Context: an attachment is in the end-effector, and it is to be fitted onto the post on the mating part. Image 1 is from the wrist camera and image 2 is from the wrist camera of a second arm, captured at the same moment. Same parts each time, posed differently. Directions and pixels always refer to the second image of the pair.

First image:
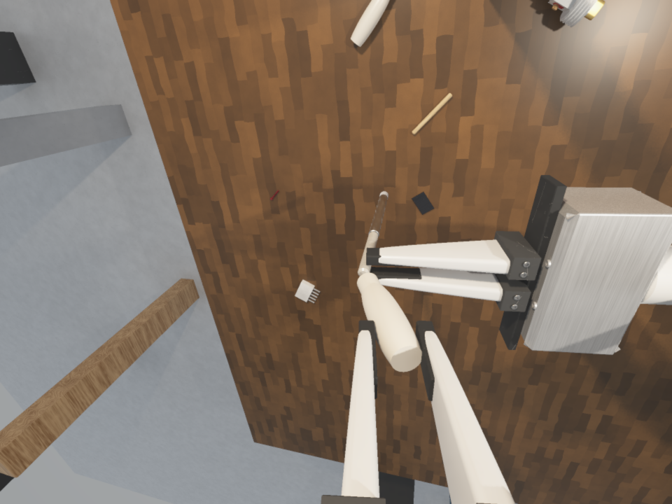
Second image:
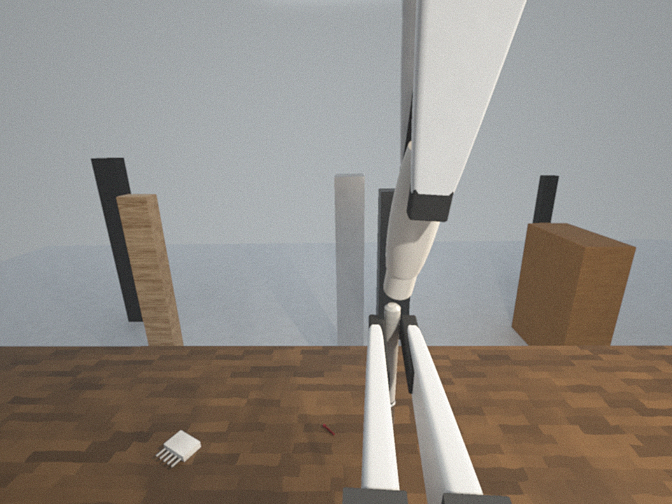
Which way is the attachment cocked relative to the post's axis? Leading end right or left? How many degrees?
Left, 6 degrees
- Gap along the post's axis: 11.9 mm

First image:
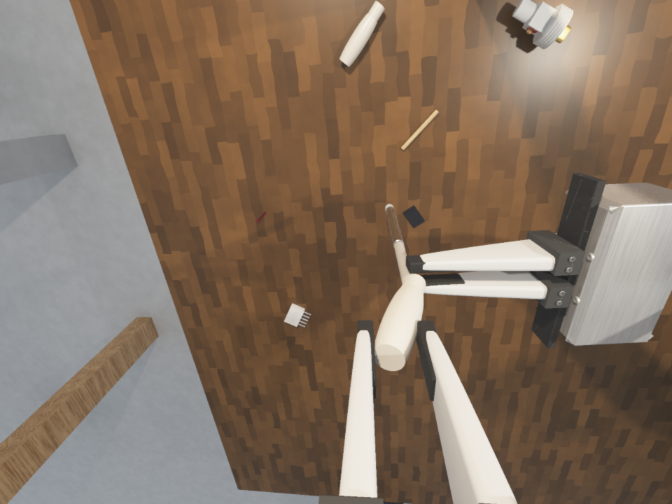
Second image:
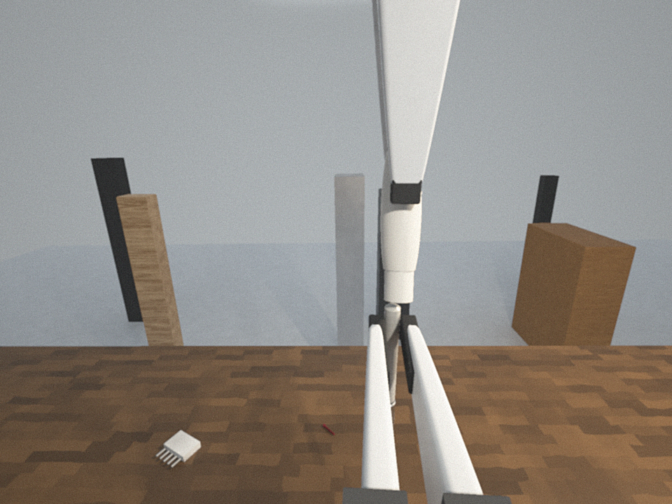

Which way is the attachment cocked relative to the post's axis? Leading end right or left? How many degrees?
Right, 2 degrees
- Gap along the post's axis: 4.9 mm
